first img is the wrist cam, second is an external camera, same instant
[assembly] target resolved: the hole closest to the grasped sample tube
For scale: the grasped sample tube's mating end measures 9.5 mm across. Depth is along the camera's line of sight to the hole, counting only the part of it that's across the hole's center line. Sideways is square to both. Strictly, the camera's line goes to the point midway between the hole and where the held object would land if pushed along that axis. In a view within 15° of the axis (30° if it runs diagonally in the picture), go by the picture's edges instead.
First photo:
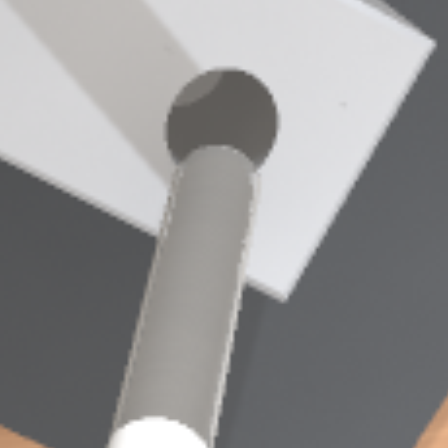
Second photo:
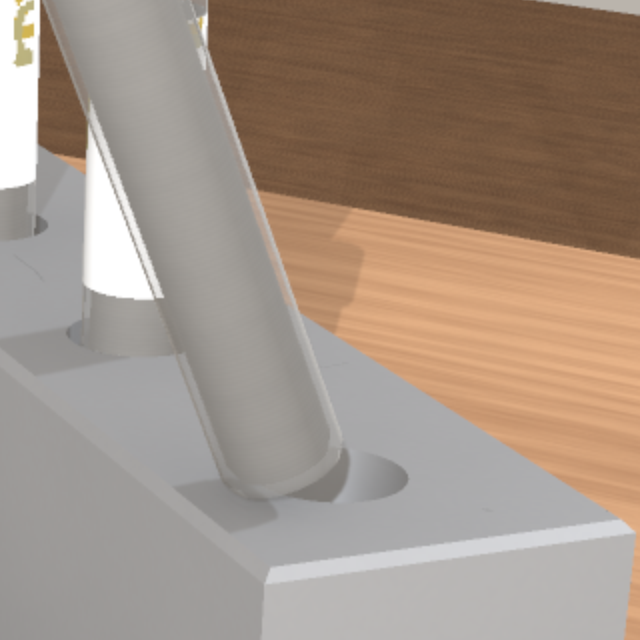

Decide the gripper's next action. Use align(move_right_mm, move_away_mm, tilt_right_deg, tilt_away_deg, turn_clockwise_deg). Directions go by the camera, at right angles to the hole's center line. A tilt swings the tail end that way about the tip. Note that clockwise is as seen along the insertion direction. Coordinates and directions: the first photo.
align(3.0, -4.1, 20, -9, 0)
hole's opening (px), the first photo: (221, 128)
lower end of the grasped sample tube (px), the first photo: (217, 181)
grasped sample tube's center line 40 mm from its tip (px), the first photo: (166, 418)
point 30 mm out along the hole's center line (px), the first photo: (263, 200)
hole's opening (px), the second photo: (328, 474)
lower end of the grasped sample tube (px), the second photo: (285, 467)
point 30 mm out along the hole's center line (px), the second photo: (355, 79)
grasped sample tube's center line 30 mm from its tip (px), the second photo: (153, 101)
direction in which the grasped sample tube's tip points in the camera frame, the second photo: [0.33, 0.81, 0.48]
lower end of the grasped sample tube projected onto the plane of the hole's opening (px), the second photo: (283, 489)
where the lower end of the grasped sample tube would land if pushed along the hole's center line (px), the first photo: (215, 177)
